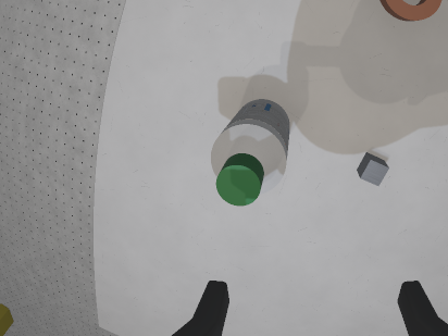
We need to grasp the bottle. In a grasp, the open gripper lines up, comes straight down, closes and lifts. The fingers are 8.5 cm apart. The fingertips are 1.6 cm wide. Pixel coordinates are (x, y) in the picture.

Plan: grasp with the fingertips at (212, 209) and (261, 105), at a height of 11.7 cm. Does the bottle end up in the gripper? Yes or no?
Yes
